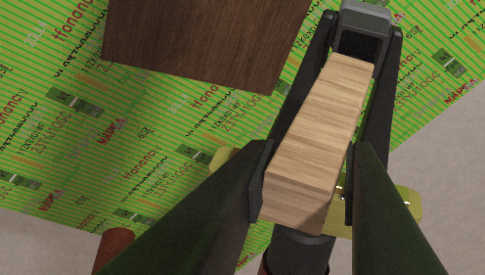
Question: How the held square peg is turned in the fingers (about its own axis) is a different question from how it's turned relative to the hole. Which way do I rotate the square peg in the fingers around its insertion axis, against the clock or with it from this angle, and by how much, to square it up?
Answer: Against the clock, 11°

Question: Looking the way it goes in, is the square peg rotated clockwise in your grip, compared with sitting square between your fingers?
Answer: Yes

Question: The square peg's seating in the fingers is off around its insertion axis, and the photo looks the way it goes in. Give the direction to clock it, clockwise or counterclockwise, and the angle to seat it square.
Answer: counterclockwise, 11°

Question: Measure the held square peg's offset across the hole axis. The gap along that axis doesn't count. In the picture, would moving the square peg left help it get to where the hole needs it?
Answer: No

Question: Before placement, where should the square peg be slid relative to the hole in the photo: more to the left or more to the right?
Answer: It should be slid more to the right.

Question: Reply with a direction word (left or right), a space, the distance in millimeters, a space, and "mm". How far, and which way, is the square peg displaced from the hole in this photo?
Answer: left 3.5 mm

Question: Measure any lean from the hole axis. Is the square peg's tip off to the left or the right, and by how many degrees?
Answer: The right, 8°
